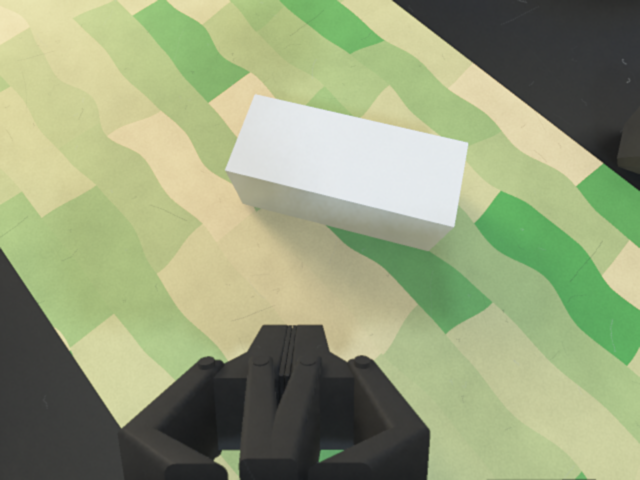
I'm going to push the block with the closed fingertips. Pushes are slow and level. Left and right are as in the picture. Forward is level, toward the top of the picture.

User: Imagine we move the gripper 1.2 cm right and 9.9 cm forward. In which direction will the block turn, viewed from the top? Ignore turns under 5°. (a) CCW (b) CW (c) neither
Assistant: b

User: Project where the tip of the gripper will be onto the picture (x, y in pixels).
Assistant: (325, 121)

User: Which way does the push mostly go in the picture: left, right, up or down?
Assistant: up

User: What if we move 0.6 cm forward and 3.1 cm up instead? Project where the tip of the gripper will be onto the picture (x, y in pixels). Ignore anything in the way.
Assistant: (285, 332)

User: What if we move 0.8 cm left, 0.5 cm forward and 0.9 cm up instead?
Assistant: (268, 339)

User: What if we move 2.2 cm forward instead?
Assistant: (294, 293)
